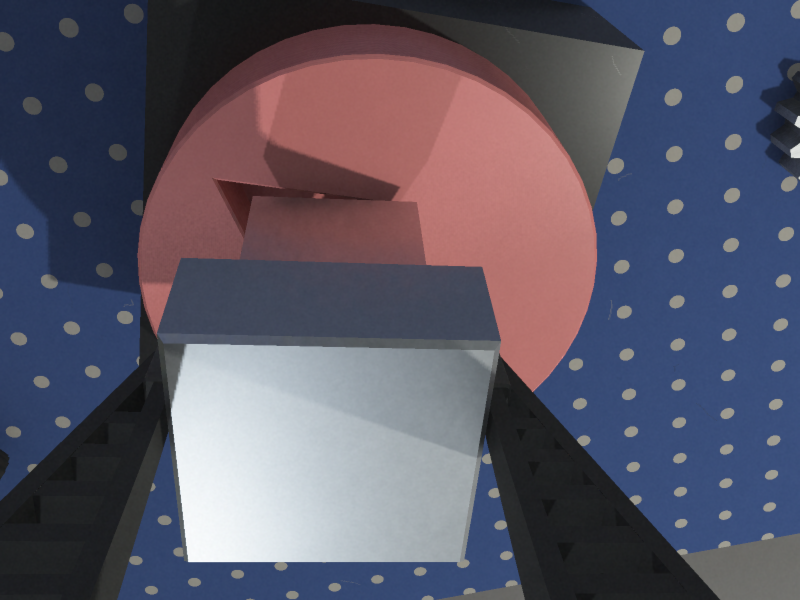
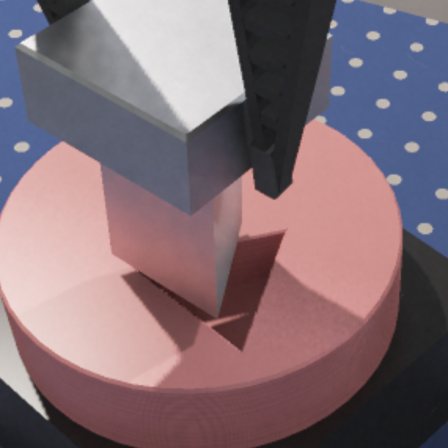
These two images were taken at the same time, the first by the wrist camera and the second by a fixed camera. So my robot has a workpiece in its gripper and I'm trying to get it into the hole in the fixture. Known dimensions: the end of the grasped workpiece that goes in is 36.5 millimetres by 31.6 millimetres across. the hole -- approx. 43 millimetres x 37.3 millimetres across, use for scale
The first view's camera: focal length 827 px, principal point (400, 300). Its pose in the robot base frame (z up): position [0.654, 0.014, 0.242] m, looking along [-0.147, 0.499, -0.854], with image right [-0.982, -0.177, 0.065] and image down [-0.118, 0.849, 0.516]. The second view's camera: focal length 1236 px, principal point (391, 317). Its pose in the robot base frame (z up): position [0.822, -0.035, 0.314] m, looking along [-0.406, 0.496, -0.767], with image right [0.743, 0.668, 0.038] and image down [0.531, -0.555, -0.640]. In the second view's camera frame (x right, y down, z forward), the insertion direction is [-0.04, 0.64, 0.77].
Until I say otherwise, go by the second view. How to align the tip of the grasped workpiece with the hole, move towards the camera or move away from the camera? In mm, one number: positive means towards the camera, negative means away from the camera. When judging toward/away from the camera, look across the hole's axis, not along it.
3

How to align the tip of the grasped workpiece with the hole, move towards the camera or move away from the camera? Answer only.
Towards

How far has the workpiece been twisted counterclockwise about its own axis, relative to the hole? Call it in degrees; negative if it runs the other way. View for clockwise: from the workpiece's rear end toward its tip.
7

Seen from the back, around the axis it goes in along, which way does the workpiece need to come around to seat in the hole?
Clockwise

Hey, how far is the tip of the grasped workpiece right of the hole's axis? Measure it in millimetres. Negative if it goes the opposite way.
-7

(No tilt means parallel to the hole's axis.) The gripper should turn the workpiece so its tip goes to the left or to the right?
So the tip goes to the right.

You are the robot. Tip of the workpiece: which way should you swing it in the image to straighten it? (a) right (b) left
a

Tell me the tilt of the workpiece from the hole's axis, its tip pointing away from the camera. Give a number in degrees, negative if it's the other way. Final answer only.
-2

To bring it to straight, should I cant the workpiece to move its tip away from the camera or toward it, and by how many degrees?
Tip away from the camera, 2°
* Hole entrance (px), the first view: (305, 241)
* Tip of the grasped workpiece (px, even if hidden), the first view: (334, 237)
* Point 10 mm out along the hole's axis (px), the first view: (303, 262)
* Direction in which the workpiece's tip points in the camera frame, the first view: [-0.05, -0.56, 0.83]
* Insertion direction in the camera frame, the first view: [-0.07, -0.52, 0.85]
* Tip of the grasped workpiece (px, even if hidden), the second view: (191, 266)
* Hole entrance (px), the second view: (218, 279)
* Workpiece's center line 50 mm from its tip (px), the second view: (181, 118)
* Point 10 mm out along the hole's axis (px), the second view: (216, 253)
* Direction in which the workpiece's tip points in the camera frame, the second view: [-0.08, 0.67, 0.74]
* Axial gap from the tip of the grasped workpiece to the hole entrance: 3 mm
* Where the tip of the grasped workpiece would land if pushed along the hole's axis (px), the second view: (192, 274)
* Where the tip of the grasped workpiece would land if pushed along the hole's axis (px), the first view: (334, 231)

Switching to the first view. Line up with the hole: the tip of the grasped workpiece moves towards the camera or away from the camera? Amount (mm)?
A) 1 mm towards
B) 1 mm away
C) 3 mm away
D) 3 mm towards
C

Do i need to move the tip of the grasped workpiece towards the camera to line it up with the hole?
No
